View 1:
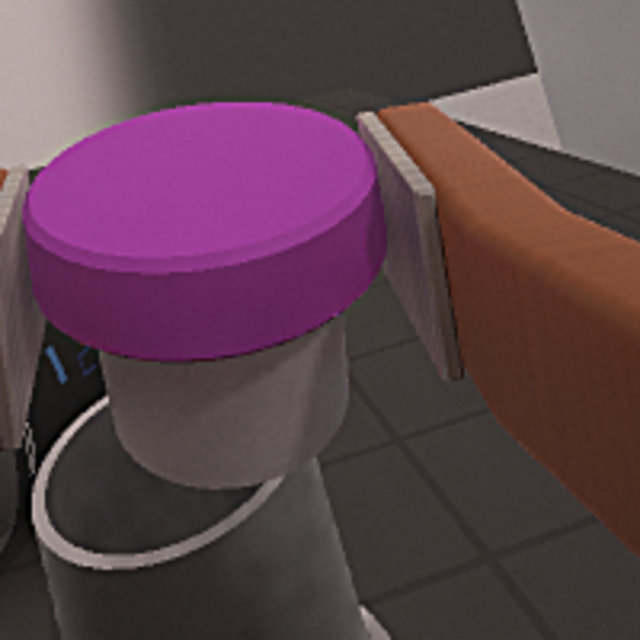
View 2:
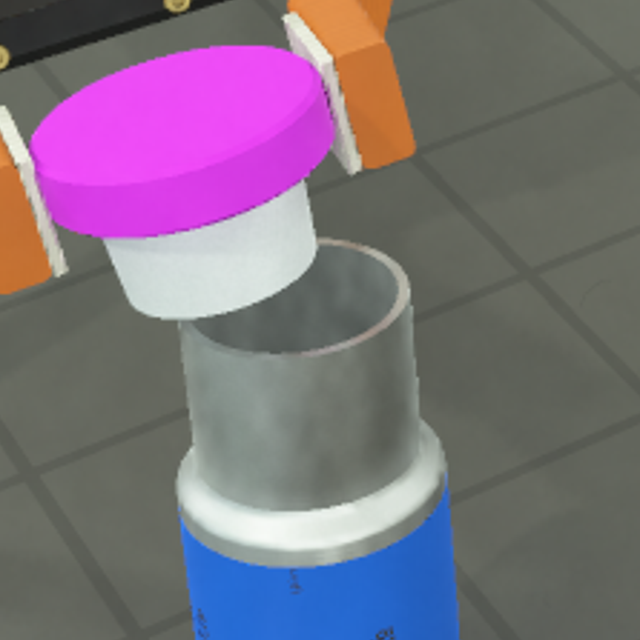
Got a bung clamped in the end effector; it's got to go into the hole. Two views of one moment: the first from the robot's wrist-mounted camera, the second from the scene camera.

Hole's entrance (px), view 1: x=167, y=446
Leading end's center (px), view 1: x=229, y=389
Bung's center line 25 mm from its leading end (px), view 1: x=199, y=188
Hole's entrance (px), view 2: x=293, y=296
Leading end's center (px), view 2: x=222, y=268
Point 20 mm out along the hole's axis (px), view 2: x=281, y=185
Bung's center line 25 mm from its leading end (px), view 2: x=179, y=126
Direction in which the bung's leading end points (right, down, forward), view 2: [0.16, 0.88, 0.44]
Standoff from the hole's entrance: 0.0059 m
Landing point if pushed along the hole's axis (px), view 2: x=226, y=301
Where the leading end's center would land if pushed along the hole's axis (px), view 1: x=243, y=439
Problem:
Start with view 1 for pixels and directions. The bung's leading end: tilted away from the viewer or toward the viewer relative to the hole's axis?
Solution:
Away
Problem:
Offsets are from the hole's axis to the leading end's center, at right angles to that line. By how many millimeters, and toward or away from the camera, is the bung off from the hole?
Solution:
4.3 mm toward the camera.
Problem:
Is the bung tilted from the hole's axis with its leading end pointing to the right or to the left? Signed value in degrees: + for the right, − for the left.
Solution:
-7
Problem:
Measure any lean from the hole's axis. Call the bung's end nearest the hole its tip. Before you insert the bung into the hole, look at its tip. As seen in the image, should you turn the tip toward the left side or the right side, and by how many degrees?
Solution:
The right side, 7 degrees
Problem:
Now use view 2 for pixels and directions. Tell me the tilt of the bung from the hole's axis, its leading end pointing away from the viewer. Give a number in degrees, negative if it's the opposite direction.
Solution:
-4
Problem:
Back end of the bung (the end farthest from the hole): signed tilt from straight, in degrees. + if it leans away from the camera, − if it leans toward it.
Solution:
4°
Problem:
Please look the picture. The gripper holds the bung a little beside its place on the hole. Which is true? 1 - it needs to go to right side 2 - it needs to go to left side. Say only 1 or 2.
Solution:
1
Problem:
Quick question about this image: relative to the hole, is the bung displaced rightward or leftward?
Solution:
It's displaced leftward.
